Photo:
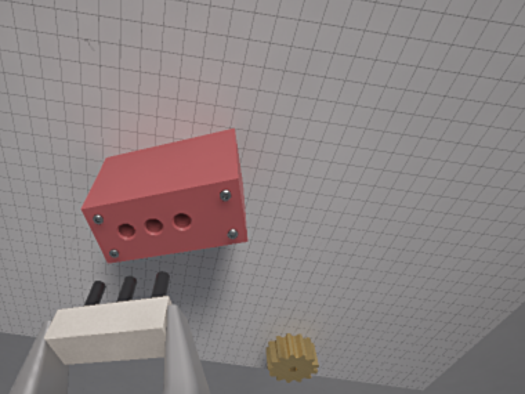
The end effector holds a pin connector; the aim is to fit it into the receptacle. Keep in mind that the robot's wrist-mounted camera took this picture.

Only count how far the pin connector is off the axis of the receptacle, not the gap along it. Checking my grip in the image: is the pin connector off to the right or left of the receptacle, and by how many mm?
Left, 3.7 mm
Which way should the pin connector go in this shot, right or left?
It should go right.
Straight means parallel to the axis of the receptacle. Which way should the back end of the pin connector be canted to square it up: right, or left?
It should be canted right.
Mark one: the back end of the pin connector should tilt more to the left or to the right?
right
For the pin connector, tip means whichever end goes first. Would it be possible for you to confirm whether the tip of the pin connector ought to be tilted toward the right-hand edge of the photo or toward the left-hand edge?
It ought to be tilted toward the left-hand edge.
